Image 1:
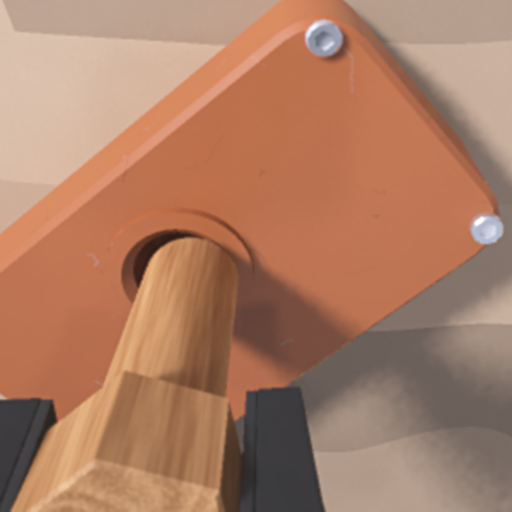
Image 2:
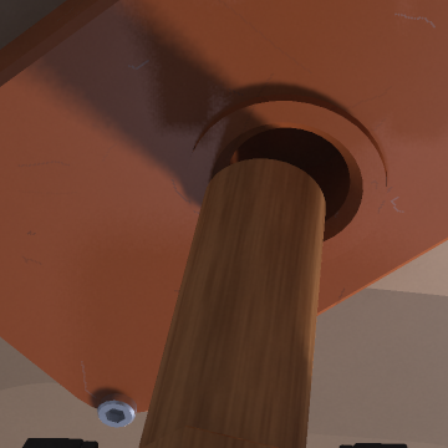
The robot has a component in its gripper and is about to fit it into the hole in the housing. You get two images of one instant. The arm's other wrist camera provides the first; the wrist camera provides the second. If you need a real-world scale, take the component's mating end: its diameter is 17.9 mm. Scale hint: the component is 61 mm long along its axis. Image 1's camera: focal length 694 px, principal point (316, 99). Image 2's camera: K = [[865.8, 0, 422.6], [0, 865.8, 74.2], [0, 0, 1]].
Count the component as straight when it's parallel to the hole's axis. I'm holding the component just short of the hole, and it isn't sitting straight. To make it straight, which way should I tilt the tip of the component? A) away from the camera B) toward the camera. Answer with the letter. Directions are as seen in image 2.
A

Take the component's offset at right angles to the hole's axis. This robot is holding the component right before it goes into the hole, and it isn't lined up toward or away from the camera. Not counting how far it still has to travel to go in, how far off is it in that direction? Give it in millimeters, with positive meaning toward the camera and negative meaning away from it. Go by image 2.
-1.9 mm

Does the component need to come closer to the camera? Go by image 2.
Yes.

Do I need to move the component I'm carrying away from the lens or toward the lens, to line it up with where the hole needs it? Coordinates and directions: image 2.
I need to move it toward the lens.

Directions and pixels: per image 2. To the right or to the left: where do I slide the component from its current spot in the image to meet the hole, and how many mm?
To the right, 2.8 mm

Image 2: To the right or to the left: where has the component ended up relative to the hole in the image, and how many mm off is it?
To the left, 2.8 mm
